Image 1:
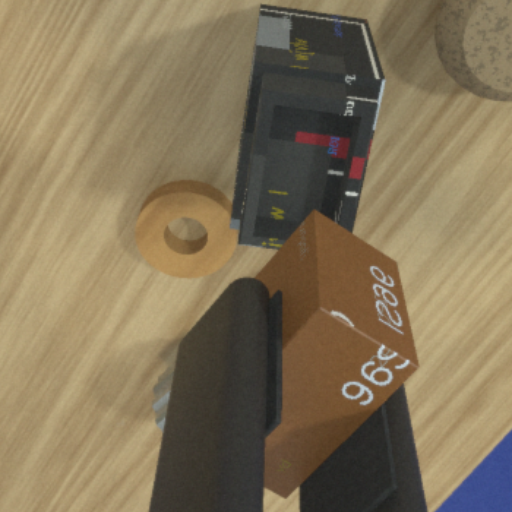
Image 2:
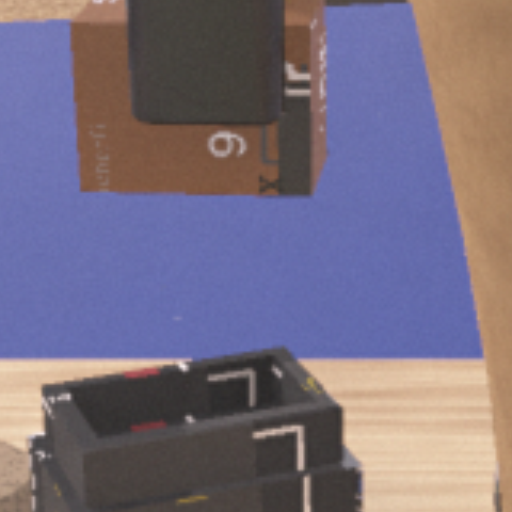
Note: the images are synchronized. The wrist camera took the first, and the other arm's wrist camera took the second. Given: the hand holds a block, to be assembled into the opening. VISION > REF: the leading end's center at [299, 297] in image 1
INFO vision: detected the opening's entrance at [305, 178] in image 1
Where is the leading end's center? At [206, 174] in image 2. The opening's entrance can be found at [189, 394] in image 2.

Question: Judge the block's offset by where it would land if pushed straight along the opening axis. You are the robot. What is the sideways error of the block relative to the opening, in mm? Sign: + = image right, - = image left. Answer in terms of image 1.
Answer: -1.8 mm
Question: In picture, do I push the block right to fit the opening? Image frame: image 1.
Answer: Yes
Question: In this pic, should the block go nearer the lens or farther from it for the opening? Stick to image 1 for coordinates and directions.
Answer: Nearer
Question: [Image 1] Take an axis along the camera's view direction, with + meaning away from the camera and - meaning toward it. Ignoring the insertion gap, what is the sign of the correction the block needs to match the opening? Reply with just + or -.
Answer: -
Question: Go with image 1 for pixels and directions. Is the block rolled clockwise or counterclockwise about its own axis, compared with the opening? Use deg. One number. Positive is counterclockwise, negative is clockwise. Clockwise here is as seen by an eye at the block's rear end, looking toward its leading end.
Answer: -28
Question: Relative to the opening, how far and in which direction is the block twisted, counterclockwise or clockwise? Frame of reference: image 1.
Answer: It's twisted 28° clockwise.
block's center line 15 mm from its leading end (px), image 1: [301, 370]
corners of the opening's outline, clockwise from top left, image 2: [65, 388], [273, 354], [316, 400], [97, 438]
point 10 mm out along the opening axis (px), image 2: [186, 325]
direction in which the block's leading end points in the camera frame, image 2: [0.02, 0.92, 0.39]
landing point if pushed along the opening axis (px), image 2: [214, 394]
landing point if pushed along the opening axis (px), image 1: [296, 191]
